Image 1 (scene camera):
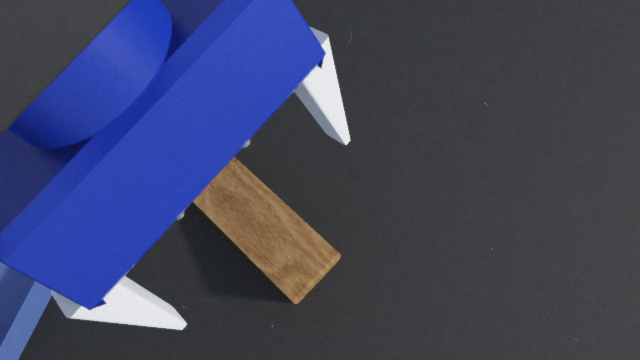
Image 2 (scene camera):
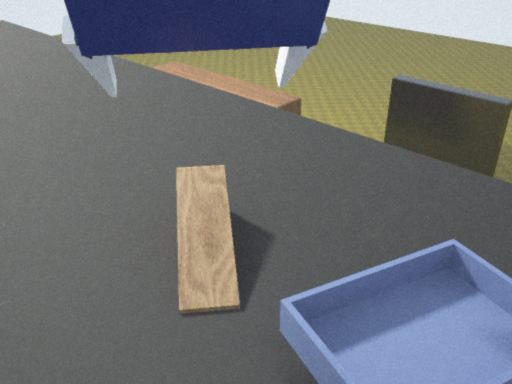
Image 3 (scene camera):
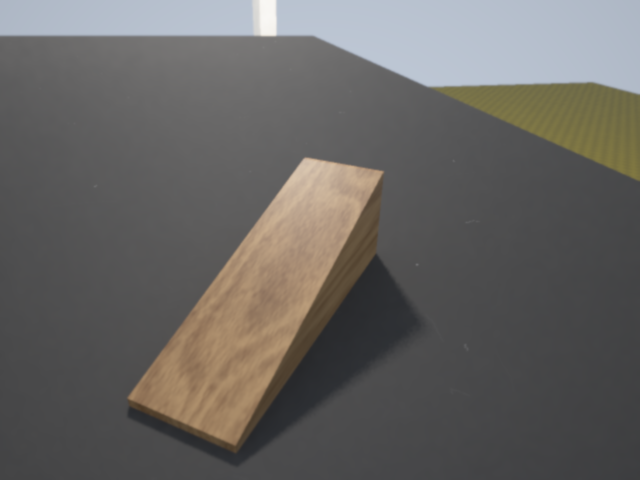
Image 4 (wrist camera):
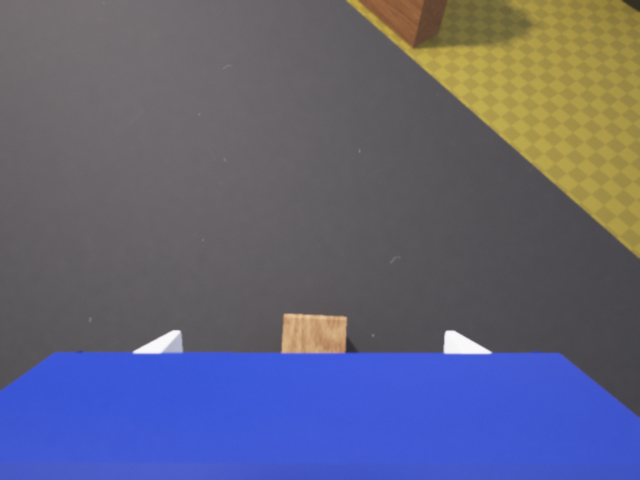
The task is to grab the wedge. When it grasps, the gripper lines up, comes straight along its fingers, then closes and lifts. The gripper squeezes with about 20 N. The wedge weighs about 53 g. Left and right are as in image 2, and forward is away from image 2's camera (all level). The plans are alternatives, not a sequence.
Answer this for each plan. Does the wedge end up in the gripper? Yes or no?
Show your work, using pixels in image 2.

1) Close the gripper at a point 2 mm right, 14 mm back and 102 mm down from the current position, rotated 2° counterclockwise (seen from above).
Open fingertips: [135, 238] and [277, 221]
Their height above the table: 12 mm
Way in: clear.
The fingers overlap it by 16 mm from their tips.
Width at the pads: 36 mm
Once gripped, the pads press on it head-on.
Weight: about 53 g
Center of mass: [204, 224]
The pads can hold that.
Answer: Yes

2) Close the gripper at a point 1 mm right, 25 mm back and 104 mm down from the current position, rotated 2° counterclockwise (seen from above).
Open fingertips: [130, 250] and [275, 232]
Their height above the table: 10 mm
Way in: clear.
The fingers overlap it by 14 mm from their tips.
Width at the pads: 37 mm
Once gripped, the pads press on it about 5° from head-on.
Weight: about 53 g
Center of mass: [204, 224]
The pads can hold that.
Answer: Yes

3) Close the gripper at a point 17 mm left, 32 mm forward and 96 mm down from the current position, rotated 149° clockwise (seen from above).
Open fingertips: [130, 213] and [238, 170]
Their height above the table: 18 mm
Way in: clear.
The fingers overlap it by 14 mm from their tips.
They only catch its edge, so the first finger pushes it aside.
Answer: No

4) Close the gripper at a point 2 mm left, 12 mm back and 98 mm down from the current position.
Open fingertips: [130, 231] and [272, 217]
Their height above the table: 15 mm
Way in: clear.
The fingers overlap it by 13 mm from their tips.
Width at the pads: 36 mm
Once gripped, the pads press on it head-on.
Weight: about 53 g
Center of mass: [204, 224]
The pads can hold that.
Answer: Yes

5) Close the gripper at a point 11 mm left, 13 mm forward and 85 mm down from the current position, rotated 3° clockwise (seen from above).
Open fingertips: [123, 193] and [260, 185]
Their height above the table: 29 mm
Way in: clear.
The fingers overlap it by 8 mm from their tips.
Width at the pads: 36 mm
Once gripped, the pads press on it head-on.
Weight: about 53 g
Center of mass: [204, 224]
The pads can hold that.
Answer: Yes

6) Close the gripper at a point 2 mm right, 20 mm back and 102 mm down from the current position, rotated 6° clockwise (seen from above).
Open fingertips: [133, 237] and [279, 231]
Their height above the table: 12 mm
Way in: clear.
The fingers overlap it by 14 mm from their tips.
Width at the pads: 36 mm
Once gripped, the pads press on it head-on.
Weight: about 53 g
Center of mass: [204, 224]
The pads can hold that.
Answer: Yes
